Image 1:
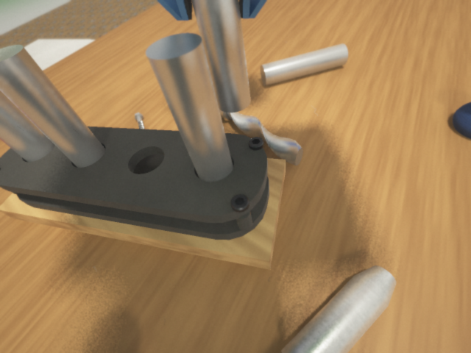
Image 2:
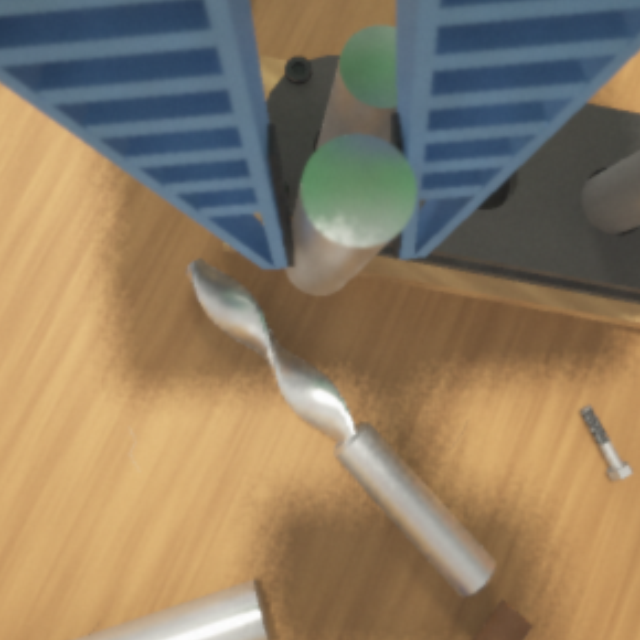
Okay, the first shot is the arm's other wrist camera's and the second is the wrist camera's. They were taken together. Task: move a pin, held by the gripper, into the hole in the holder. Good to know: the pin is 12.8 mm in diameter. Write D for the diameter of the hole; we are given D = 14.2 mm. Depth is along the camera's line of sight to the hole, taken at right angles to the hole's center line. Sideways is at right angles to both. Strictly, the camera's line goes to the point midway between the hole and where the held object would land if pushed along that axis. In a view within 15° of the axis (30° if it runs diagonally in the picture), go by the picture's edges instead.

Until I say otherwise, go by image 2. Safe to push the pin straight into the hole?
No. Move the pin 33.8 mm right and 19.0 mm up in the image. Then push it straight in.
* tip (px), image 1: [233, 102]
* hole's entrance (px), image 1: [146, 159]
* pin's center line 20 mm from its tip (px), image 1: [224, 47]
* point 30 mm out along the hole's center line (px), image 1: [100, 88]
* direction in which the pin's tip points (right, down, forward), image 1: [0.15, 0.62, 0.77]
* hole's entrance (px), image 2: [483, 175]
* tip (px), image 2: [319, 260]
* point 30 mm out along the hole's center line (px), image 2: [540, 125]
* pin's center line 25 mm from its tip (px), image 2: [333, 235]
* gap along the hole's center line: 8.7 mm
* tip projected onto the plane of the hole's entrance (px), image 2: [315, 267]
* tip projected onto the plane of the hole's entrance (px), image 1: [237, 120]
